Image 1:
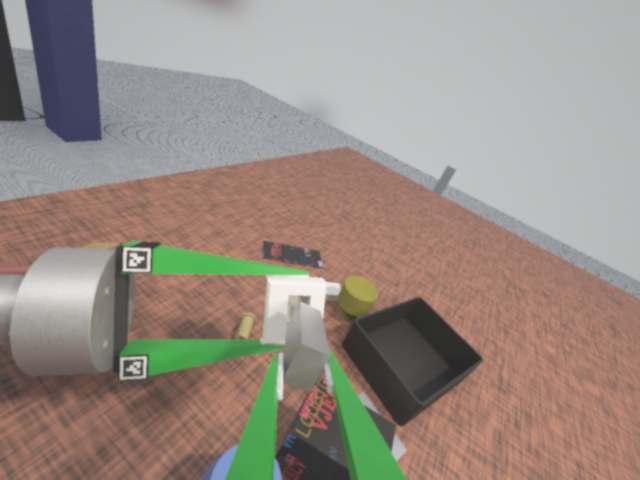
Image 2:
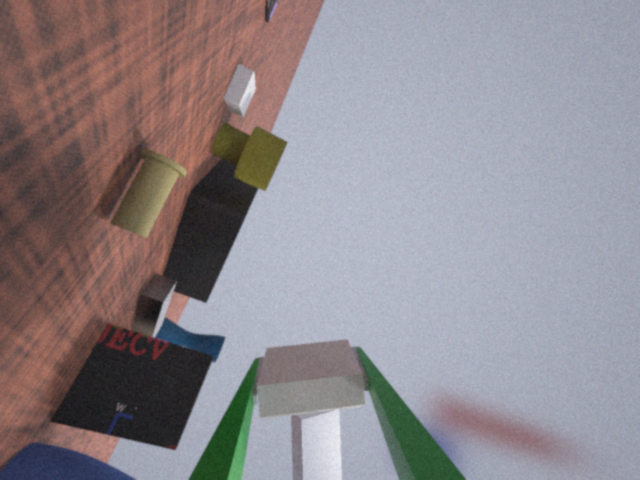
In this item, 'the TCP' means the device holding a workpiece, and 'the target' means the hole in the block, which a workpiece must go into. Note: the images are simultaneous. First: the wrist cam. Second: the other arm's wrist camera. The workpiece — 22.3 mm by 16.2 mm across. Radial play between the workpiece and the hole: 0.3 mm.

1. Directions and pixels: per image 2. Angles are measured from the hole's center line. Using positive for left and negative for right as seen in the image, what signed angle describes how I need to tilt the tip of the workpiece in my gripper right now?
3°
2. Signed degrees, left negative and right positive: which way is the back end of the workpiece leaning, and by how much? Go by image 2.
-3°
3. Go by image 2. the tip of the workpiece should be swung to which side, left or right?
left
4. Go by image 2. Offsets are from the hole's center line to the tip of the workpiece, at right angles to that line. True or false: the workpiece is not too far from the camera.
False
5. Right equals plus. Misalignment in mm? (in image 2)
-2.6 mm
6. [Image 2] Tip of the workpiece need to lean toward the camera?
Yes
